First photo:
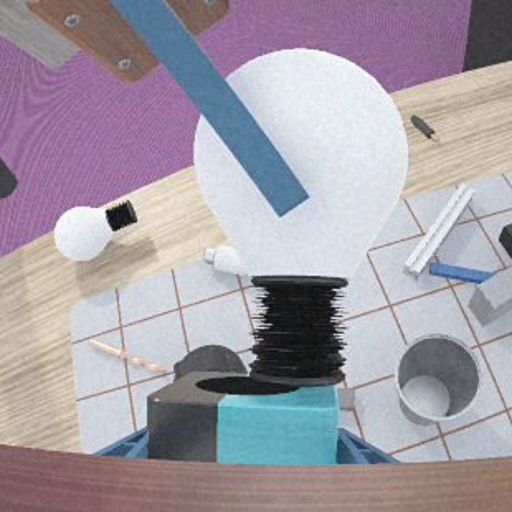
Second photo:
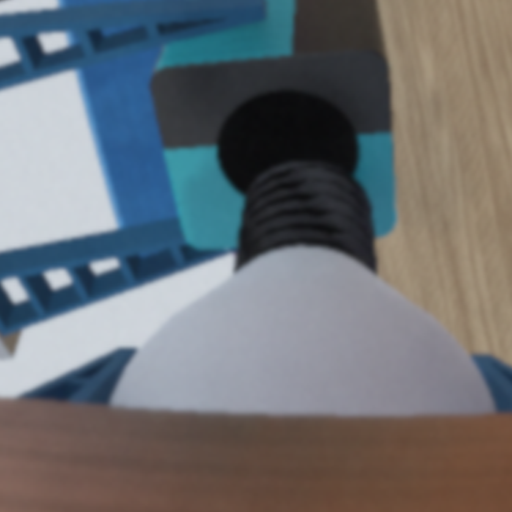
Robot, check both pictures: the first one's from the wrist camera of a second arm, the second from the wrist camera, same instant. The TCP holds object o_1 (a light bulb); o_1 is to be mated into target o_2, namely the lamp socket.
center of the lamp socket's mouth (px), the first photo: x=247, y=385
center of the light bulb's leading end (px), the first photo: x=297, y=378
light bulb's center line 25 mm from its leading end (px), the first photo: x=299, y=281
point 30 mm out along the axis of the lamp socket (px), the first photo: x=250, y=268
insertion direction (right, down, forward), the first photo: [-0.02, 1.00, 0.04]
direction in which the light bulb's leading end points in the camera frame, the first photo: [-0.02, 1.00, 0.04]
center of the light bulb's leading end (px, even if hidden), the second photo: x=306, y=210
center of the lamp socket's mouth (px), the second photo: x=287, y=153
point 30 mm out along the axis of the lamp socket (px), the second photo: x=281, y=259
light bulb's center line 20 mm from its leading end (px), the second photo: x=305, y=281
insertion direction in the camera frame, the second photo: [0.02, -0.56, 0.83]
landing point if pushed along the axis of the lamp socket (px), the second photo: x=307, y=205
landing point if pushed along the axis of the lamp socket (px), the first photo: x=296, y=385
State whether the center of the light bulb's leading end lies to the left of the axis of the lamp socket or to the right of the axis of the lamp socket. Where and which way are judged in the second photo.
right
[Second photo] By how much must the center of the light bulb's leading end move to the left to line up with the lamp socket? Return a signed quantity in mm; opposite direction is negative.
+4.1
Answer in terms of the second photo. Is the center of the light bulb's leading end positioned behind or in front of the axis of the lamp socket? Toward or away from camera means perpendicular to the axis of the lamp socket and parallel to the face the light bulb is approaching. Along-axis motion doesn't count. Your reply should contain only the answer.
behind
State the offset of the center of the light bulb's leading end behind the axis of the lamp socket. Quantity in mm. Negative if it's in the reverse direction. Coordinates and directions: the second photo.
+12.1
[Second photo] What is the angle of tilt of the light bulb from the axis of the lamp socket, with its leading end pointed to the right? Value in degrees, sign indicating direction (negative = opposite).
0
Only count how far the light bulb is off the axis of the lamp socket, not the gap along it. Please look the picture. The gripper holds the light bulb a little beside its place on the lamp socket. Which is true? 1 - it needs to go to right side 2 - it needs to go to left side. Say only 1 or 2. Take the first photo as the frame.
2
